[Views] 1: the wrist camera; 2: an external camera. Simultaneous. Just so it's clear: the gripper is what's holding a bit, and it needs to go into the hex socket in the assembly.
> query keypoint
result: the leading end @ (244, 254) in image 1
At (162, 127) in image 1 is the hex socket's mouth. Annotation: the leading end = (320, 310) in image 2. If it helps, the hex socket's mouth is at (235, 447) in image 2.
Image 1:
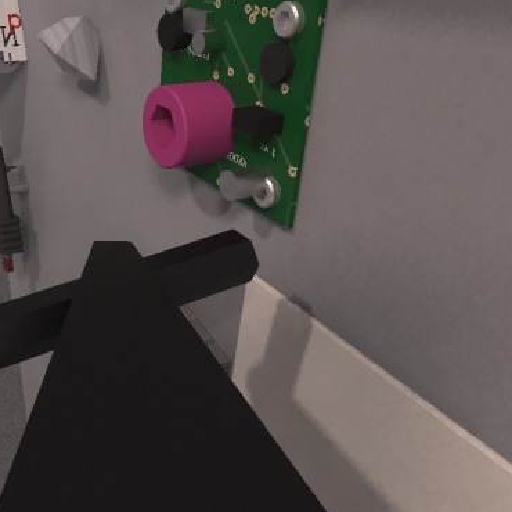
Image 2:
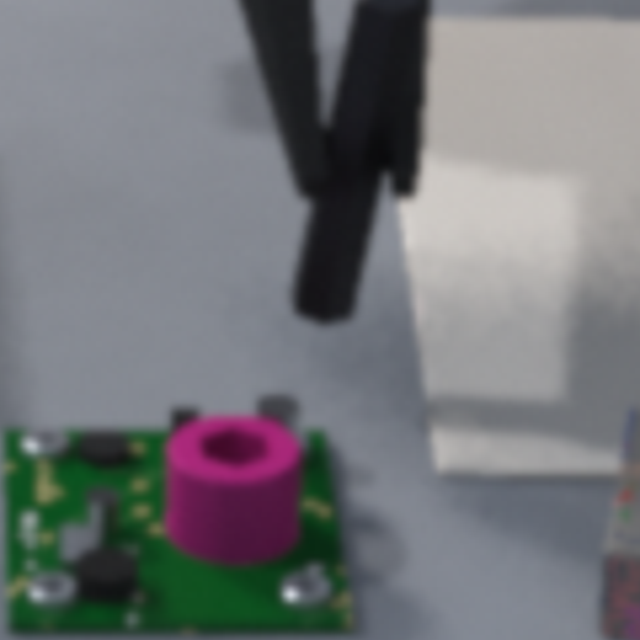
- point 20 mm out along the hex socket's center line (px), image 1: (70, 138)
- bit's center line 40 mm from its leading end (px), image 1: (14, 331)
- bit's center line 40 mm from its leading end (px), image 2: (380, 42)
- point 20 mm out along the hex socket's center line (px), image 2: (239, 305)
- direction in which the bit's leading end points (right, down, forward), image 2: [-0.15, 0.87, 0.46]
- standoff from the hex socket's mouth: 2.1 mm
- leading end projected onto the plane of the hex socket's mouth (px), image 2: (320, 324)
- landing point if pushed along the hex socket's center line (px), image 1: (255, 251)

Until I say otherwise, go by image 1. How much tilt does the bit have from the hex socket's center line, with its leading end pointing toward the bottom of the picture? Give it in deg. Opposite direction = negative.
-7

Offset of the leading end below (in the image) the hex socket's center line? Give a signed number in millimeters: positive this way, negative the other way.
24.7

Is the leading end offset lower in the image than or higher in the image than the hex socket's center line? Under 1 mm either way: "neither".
lower

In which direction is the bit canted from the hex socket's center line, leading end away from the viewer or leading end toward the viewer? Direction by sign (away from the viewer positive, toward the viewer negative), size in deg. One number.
-6

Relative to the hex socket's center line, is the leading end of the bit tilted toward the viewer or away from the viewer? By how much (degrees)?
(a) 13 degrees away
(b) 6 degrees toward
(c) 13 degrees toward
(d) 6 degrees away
b

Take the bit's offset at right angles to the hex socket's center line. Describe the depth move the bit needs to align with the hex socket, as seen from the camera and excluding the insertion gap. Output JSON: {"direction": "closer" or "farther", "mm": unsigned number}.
{"direction": "farther", "mm": 22.3}

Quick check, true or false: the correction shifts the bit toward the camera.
False
